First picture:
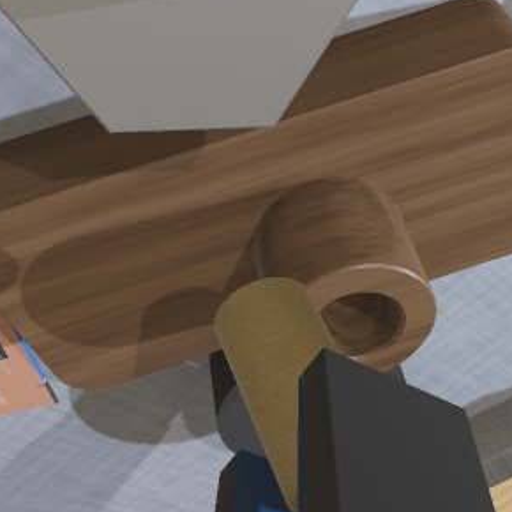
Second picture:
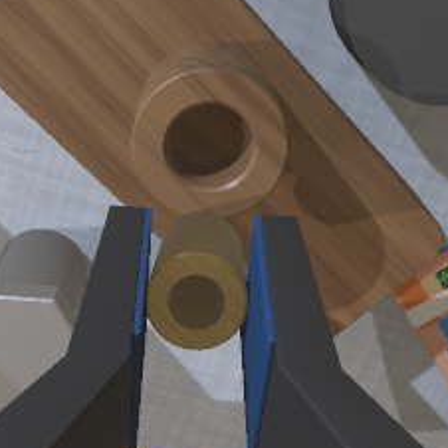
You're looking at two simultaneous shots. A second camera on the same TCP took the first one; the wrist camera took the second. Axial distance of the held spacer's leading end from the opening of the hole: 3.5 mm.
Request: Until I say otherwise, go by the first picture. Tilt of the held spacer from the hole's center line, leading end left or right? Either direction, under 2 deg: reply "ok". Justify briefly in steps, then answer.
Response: Leading end at (262, 313)
10 mm back along its center line: (286, 364)
If it were straight, that would be at (273, 364)
The difference has a component of 13.1 px right
At about 7.32 px/mm, that's 13.1 / 7.32 = 1.8 mm
Its rear end leans asin(1.8 / 10) = 10° that way, so its leading end points left
Answer: Left
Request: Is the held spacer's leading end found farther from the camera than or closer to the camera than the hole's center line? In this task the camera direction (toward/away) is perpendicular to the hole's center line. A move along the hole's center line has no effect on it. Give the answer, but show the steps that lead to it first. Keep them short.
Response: The first picture: leading end at (262, 313), hole at (357, 328)
The second picture: leading end at (200, 251), hole at (210, 147)
Let g be the gap along the axis, d the offset away from the first picture's camera, and s the offset to the right in the first picture
s ≈ -13.4 mm
In the first picture it looks -6.3 mm out along the axis: 0.75 g + 0.66 d + 0.05 s = -6.3
In the second picture it looks -3.4 mm across the axis (right is positive): 0.84 d - 0.54 s = -3.4
Solving: g = 3.6 mm, d = -12.7 mm
Answer: Closer
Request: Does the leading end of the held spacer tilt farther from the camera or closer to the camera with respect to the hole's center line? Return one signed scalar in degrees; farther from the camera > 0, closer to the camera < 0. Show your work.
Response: If it were straight, the held spacer would be seen about 46° from end-on
It's seen about 51° from end-on
Its rear end leans 51 - 46 = 5° farther from the camera, so its leading end points closer to the camera
Answer: -5
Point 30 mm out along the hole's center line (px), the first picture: (406, 485)
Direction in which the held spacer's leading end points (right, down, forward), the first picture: [-0.43, -0.70, 0.57]
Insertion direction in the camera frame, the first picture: [-0.26, -0.69, 0.67]
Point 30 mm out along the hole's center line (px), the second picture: (216, 213)
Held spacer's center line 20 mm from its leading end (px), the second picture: (198, 282)
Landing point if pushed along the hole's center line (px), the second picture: (200, 243)
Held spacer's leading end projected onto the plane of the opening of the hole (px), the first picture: (259, 297)
